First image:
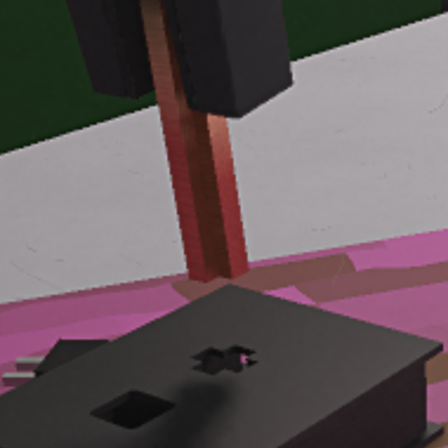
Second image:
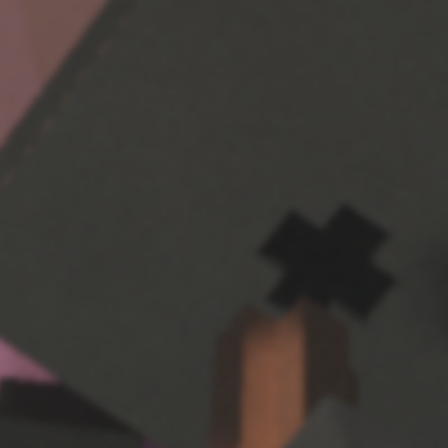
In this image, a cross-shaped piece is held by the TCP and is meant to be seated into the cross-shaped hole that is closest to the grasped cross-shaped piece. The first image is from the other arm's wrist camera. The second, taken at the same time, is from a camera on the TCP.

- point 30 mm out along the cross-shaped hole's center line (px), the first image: (208, 217)
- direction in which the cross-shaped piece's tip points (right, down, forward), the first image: [0.08, 0.84, 0.54]
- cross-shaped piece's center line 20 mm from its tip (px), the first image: (202, 171)
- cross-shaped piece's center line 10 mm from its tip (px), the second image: (285, 420)
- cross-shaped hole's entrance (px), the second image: (328, 268)
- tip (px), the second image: (285, 356)
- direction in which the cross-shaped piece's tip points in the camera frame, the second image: [0.10, -0.35, 0.93]
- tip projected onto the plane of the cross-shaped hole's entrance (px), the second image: (288, 265)
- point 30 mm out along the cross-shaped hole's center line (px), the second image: (329, 434)
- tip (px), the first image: (218, 270)
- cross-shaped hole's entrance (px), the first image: (223, 359)
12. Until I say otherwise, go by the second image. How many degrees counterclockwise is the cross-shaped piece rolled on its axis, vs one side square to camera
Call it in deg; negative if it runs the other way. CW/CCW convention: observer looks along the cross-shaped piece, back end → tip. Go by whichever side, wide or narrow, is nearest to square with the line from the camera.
-35
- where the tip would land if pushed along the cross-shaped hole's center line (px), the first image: (227, 351)
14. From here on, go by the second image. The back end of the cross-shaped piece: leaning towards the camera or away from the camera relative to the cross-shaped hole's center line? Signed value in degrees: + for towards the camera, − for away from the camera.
-3
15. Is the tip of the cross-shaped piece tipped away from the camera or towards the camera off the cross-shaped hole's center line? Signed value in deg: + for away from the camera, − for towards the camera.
-3
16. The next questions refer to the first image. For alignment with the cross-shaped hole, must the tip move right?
no
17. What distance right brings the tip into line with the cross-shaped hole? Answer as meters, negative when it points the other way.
-0.0009
